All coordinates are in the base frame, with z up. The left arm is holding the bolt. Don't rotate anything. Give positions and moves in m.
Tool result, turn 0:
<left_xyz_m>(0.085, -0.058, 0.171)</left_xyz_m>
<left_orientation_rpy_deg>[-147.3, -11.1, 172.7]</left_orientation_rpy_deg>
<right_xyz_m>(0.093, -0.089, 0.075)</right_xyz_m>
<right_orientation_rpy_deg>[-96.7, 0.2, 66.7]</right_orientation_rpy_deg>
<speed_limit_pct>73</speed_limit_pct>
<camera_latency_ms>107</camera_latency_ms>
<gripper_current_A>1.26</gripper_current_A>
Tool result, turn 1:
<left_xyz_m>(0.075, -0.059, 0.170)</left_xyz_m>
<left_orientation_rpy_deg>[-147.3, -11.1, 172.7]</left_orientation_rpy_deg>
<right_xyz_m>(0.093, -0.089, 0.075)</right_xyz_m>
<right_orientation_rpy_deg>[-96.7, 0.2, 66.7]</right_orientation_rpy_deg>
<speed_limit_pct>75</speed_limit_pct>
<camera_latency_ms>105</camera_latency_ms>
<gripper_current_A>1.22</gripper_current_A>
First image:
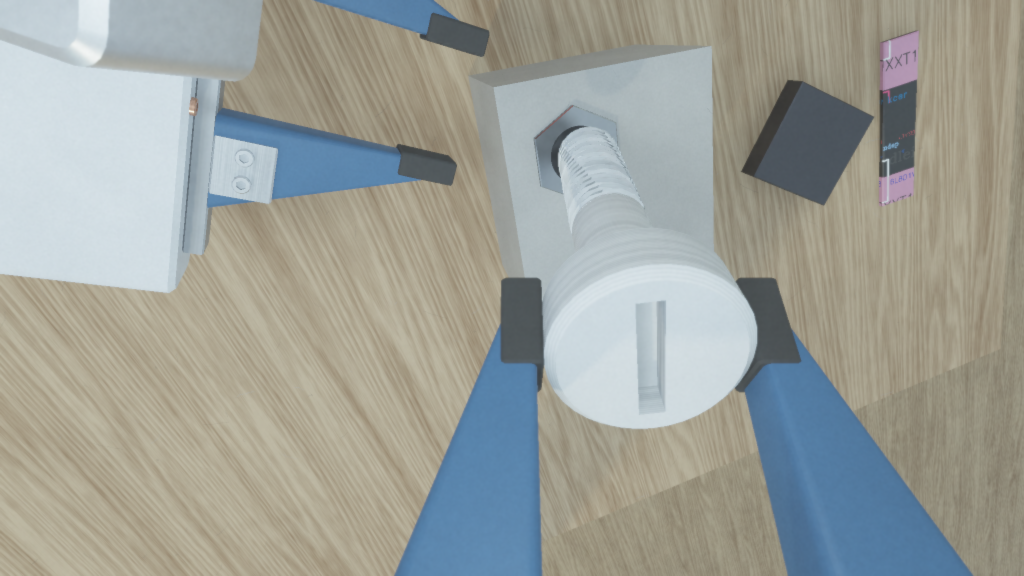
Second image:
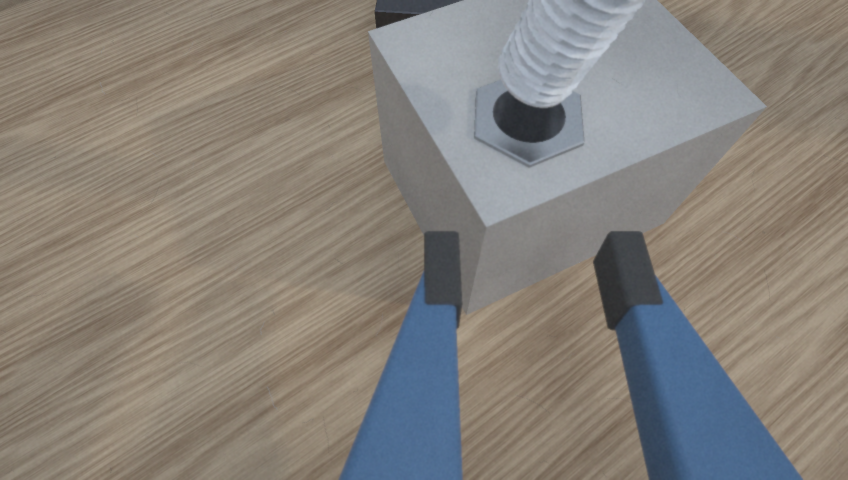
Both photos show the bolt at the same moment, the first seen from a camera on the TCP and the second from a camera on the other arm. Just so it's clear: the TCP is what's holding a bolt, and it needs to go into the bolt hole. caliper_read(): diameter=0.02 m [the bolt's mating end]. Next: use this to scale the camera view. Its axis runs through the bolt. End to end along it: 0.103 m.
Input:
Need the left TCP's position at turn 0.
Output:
(0.085, -0.058, 0.171)
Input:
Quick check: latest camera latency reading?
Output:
105 ms
